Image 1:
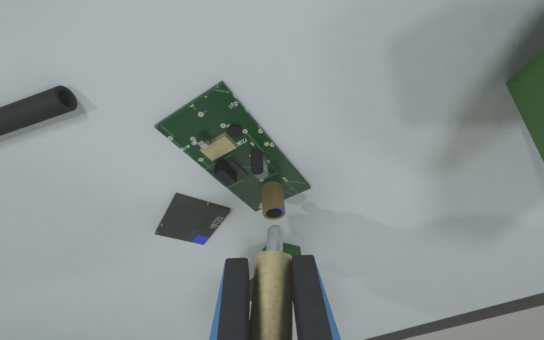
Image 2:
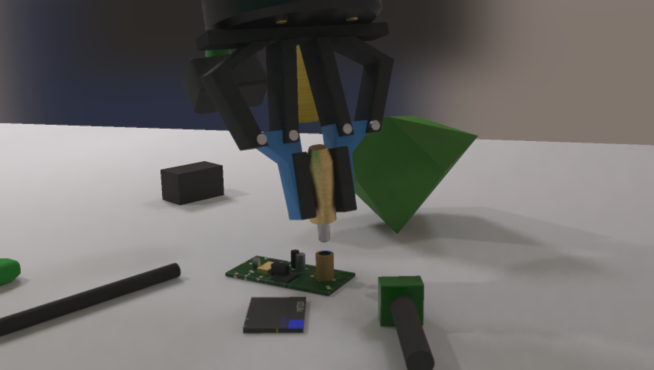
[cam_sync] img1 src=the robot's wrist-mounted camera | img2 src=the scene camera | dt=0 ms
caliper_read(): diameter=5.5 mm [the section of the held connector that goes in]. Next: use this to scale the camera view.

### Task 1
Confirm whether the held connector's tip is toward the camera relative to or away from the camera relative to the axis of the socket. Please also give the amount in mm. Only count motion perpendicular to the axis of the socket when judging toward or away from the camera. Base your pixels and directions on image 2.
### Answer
0 mm
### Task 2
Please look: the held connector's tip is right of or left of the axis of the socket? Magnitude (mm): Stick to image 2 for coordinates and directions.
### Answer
0 mm
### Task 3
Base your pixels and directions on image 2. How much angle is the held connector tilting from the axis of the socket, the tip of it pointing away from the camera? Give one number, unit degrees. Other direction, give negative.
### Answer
8
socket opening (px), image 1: [274, 213]
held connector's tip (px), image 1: [275, 227]
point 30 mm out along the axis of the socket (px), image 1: [280, 297]
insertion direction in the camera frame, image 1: [-0.05, -0.73, 0.68]
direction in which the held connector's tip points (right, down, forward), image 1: [0.06, -0.78, 0.62]
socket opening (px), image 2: [324, 253]
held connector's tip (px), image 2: [324, 240]
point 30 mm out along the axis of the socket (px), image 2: [323, 190]
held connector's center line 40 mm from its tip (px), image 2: [318, 159]
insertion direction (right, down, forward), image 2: [0.01, 0.97, 0.24]
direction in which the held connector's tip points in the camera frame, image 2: [0.06, 0.93, 0.37]
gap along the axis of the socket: 6 mm
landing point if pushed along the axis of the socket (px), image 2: [324, 253]
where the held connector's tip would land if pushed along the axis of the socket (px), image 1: [274, 213]
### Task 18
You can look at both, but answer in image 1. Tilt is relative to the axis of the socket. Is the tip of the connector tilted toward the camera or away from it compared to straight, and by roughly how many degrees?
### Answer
Toward the camera, 5°
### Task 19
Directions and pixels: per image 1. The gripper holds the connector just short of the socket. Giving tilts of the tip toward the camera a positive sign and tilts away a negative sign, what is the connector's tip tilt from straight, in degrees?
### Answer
+5°
